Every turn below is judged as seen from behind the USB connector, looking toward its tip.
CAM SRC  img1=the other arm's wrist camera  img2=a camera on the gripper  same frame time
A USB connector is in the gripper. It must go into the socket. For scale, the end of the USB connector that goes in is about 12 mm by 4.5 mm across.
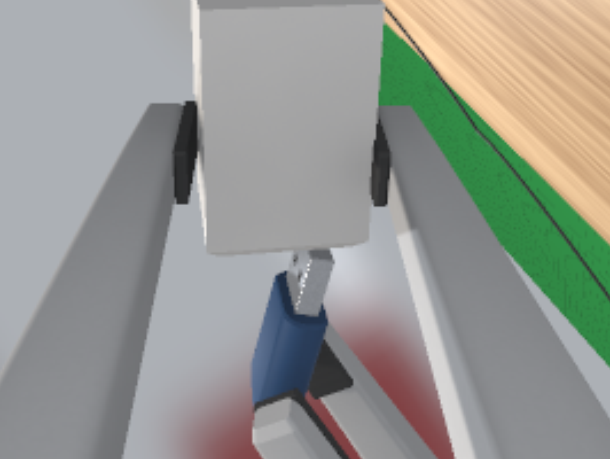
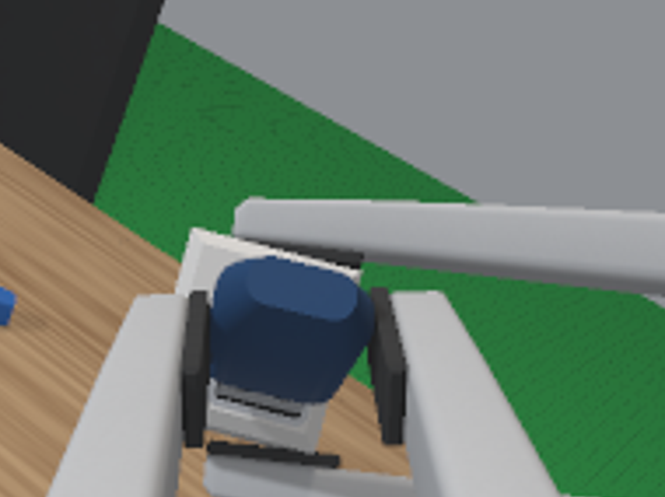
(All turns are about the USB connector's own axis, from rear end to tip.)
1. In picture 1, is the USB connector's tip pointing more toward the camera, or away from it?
Toward

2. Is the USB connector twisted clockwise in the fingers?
Yes
